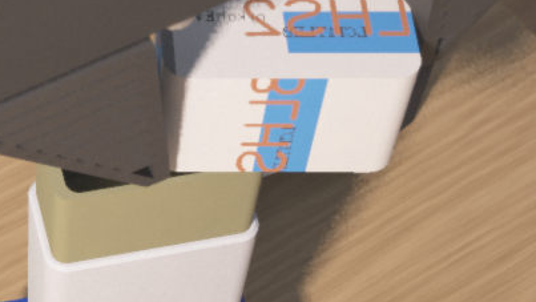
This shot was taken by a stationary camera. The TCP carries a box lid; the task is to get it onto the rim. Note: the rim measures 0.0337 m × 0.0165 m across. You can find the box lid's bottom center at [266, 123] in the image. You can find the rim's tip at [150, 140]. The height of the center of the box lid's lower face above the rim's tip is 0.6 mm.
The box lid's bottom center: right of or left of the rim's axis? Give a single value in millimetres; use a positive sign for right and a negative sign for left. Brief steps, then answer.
Bottom at [266, 123], rim at [150, 140]
Gap along the axis ≈ 0.6 mm
Pushed straight on, it lands at [266, 125]
Its miss has a component of 111.3 px right
Scale that way ≈ 6.49 px/mm
Offset = 111.3 / 6.49 = 17.1 mm
Answer: +17.1

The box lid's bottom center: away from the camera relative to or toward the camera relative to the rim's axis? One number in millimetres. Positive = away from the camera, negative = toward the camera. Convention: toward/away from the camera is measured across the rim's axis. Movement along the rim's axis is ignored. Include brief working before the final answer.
Bottom at [266, 123], rim at [150, 140]
Gap along the axis ≈ 0.6 mm
Pushed straight on, it lands at [266, 125]
Its miss has a component of 34.3 px away from the camera
Scale that way ≈ 5.18 px/mm
Offset = 34.3 / 5.18 = 6.6 mm
Answer: +6.6

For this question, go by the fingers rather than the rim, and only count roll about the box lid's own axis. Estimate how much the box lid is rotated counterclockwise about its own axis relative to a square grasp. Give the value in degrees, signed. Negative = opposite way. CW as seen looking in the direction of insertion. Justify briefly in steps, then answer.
Across its bottom, its midline runs from [149, 123] to [384, 123]
Square in the fingers, that would run from [159, 155] to [371, 92]
So it's rolled about 20° clockwise
Answer: -20

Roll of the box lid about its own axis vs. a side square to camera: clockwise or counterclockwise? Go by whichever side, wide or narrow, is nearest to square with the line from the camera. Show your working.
Across its bottom, its midline runs from [149, 123] to [384, 123]
Square to the camera, that would run from [152, 101] to [385, 146]
So it's rolled about 14° counterclockwise
Answer: Counterclockwise

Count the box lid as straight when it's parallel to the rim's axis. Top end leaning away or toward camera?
away

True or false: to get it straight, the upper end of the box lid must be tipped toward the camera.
True

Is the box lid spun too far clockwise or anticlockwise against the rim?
clockwise

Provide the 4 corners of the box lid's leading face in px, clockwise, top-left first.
[146, 76], [376, 76], [394, 173], [153, 172]

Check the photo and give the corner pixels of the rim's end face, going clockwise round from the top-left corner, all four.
[33, 116], [240, 82], [271, 165], [56, 202]

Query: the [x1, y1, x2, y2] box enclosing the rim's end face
[33, 82, 271, 202]

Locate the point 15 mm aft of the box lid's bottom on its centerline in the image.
[280, 60]

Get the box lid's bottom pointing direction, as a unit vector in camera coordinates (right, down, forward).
[0.04, 0.61, 0.79]

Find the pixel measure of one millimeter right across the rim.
6.5

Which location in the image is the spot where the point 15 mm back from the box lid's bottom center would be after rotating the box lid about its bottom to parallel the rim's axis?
[280, 64]
